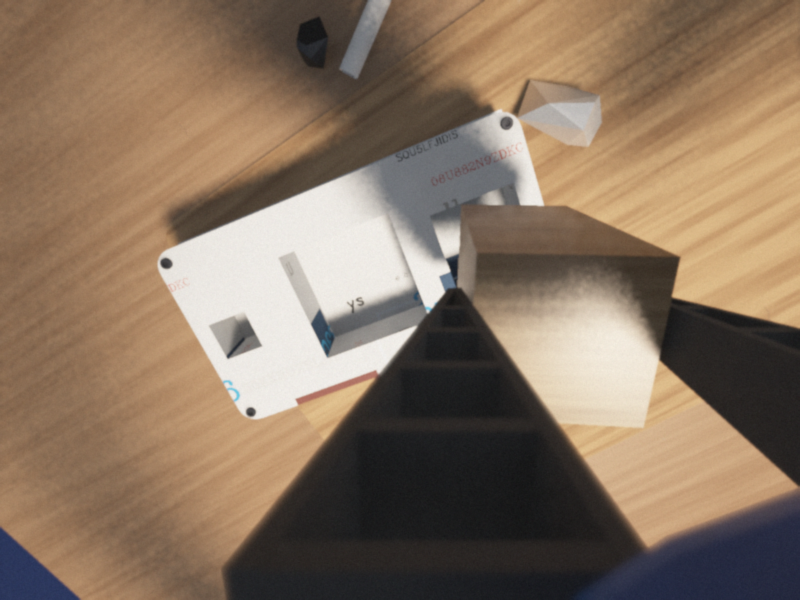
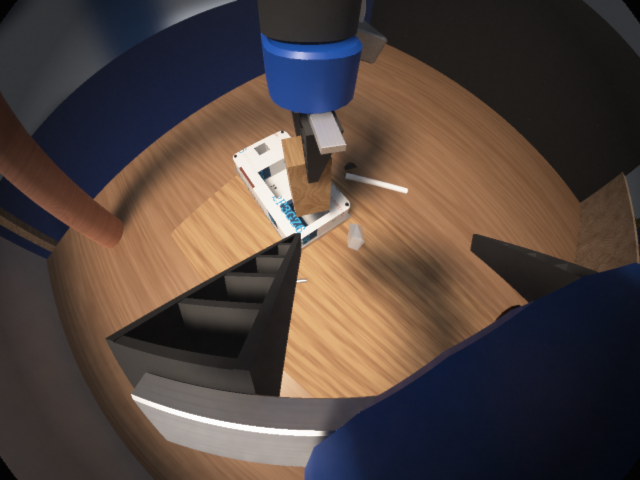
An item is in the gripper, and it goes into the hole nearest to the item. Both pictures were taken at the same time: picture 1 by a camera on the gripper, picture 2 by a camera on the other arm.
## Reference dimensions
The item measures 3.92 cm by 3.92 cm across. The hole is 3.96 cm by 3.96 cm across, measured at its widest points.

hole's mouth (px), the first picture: (485, 240)
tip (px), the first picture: (508, 255)
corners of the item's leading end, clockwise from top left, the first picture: (461, 204), (566, 205), (554, 303), (456, 300)
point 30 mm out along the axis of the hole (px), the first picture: (499, 253)
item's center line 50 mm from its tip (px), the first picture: (533, 295)
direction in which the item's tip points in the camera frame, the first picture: [0.10, -0.33, 0.94]
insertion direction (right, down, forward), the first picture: [0.00, -0.30, 0.95]
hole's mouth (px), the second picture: (309, 208)
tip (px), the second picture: (309, 199)
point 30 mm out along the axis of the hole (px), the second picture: (309, 196)
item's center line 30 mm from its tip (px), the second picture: (308, 184)
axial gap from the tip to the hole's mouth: 28.7 mm
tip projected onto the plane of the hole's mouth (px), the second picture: (309, 211)
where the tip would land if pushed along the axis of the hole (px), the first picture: (493, 242)
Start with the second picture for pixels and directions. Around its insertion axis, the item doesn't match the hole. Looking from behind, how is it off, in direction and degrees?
Clockwise by 21°
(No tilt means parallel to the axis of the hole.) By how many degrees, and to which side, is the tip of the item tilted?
3° to the right
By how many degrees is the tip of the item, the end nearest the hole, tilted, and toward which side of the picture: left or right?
3° to the right
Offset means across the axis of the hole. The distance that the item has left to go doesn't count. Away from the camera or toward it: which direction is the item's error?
Toward the camera.
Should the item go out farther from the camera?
Yes
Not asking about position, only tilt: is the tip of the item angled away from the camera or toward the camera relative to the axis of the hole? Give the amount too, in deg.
toward, 5°
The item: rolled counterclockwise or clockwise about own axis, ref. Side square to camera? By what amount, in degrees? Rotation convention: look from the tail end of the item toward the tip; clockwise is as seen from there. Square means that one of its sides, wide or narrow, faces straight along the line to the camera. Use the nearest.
counterclockwise, 9°
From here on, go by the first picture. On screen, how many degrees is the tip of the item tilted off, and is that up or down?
2°, up
